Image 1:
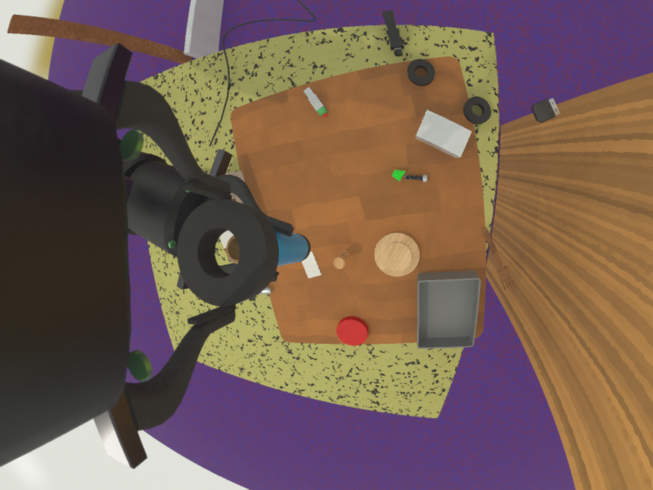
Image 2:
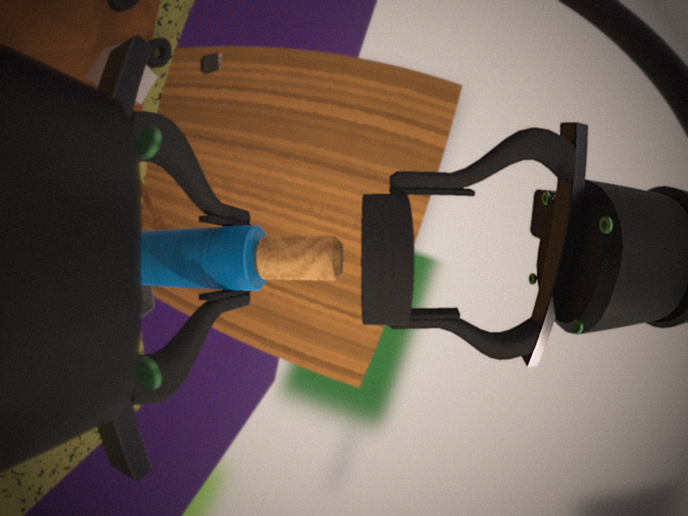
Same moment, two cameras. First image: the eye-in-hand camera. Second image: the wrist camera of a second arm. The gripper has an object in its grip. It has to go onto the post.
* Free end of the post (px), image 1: x=237, y=249
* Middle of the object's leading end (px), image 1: x=233, y=252
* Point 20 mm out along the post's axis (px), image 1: x=211, y=249
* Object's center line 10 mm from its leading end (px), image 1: x=221, y=252
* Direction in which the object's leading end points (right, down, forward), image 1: [0.17, 0.00, 0.99]
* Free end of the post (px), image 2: x=341, y=258
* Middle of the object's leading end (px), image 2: x=363, y=259
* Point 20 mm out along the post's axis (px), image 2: x=410, y=258
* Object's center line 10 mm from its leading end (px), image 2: x=396, y=259
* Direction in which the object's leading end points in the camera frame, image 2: [-1.00, 0.00, 0.10]
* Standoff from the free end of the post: 6 mm
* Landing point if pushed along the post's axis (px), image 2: x=342, y=259
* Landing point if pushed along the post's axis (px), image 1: x=241, y=251
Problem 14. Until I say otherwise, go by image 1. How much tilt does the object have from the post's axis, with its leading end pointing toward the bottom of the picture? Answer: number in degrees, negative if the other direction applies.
0
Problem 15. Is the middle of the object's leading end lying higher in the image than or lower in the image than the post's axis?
Lower
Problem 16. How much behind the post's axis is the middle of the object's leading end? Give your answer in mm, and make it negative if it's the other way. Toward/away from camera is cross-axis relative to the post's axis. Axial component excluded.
-2
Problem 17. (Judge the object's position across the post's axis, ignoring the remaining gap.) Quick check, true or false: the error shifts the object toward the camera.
True
